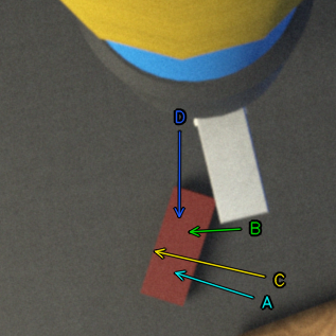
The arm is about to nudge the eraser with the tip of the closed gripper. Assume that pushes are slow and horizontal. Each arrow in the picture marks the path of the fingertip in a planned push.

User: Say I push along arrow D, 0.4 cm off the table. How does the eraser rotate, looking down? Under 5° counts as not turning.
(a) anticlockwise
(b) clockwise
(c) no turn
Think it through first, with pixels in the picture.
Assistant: The push goes from (179, 131) to (179, 216).
In the picture, it goes mostly down.
The center of mass is at (179, 244).
The push's line passes through the center of mass.
Pushing down, through the center of mass, slides it with almost no turn.
Answer: c
